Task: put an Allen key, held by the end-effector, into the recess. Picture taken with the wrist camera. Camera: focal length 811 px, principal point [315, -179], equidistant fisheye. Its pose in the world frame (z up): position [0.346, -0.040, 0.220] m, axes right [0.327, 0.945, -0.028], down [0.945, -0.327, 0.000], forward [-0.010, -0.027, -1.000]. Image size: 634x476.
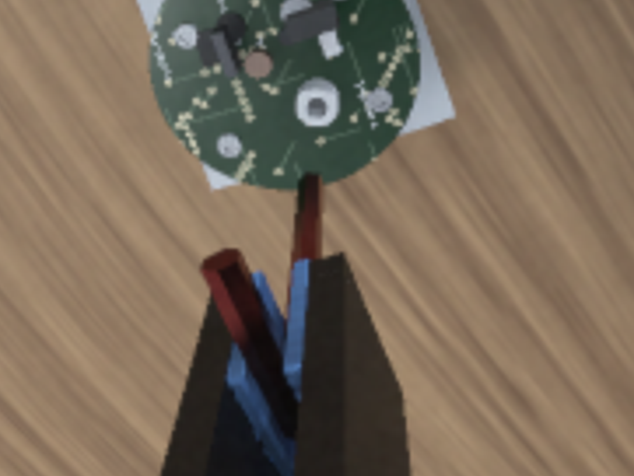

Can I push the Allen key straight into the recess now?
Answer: Yes. It's lined up and straight, so guide it straight in.

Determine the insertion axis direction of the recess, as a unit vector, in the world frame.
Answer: [0.00, 0.00, -1.00]

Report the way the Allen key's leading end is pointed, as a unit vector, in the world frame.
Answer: [0.00, -0.01, -1.00]

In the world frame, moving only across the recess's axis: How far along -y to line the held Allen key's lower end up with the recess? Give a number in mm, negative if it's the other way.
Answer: 0.1

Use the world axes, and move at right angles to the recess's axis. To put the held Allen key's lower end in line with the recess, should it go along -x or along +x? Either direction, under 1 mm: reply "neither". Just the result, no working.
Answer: neither

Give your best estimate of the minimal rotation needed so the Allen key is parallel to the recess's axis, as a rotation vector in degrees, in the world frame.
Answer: [0, 0, 0]

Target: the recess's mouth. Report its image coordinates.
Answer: [316, 107]

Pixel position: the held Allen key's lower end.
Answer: [311, 181]

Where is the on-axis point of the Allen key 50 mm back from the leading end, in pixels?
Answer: [299, 363]

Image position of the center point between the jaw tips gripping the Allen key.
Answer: [311, 338]

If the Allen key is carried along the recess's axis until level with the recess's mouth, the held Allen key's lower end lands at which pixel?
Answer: [317, 107]
